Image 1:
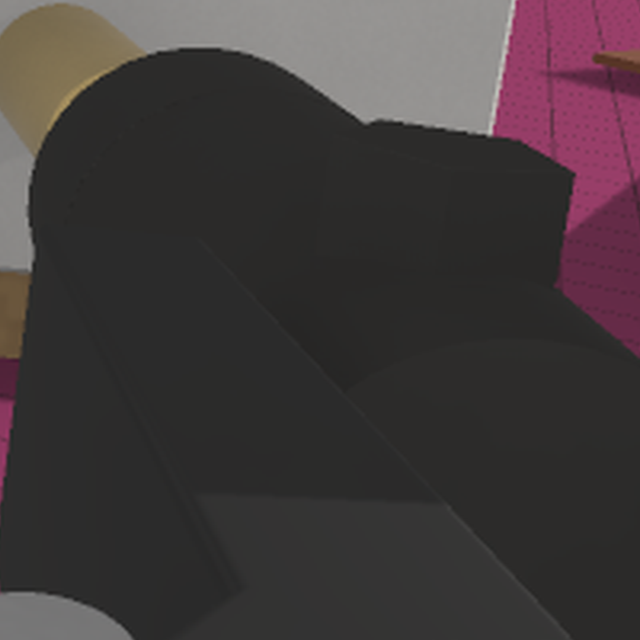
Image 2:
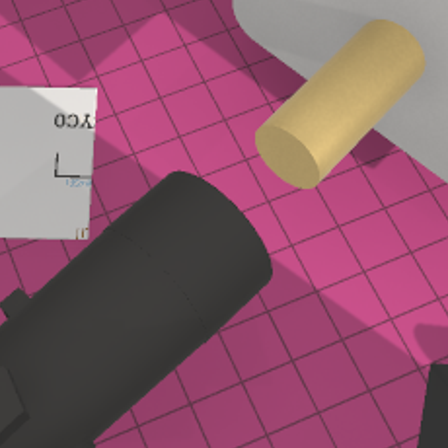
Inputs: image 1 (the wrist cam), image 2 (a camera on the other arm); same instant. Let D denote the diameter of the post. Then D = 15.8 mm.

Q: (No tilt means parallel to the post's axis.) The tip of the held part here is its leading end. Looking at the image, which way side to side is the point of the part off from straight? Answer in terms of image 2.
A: Right

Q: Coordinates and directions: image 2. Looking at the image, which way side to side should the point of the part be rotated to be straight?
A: Left

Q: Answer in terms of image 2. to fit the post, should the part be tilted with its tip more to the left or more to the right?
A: left
